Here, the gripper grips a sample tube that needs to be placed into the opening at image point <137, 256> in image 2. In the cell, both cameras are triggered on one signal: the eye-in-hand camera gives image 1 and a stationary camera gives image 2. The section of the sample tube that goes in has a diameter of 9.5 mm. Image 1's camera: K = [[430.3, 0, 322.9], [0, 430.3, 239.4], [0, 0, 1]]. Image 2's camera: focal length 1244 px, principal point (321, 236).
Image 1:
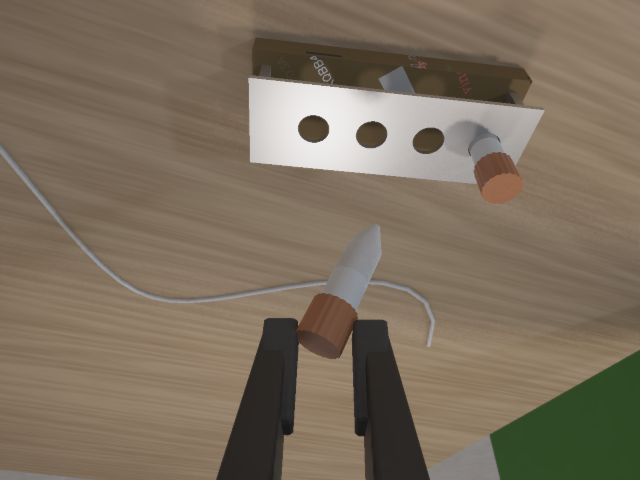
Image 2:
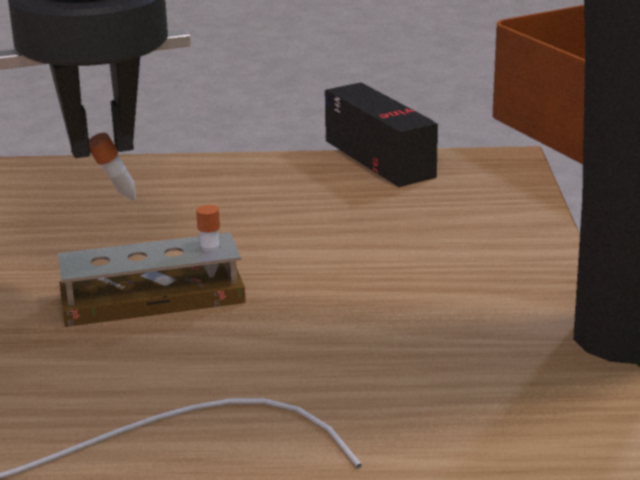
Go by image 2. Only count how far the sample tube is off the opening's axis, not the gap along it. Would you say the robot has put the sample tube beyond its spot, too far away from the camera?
No
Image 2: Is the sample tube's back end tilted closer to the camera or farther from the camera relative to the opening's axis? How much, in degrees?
closer, 10°
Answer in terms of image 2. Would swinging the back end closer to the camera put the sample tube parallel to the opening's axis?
no
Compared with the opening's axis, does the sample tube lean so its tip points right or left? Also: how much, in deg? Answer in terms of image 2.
right, 22°
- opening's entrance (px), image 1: (371, 135)
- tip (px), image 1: (375, 226)
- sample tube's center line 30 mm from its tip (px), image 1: (332, 313)
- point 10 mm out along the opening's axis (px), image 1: (373, 153)
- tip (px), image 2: (133, 199)
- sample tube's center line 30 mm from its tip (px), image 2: (105, 154)
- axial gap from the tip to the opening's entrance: 35.3 mm
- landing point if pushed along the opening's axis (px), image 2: (139, 262)
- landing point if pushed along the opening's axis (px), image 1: (368, 153)
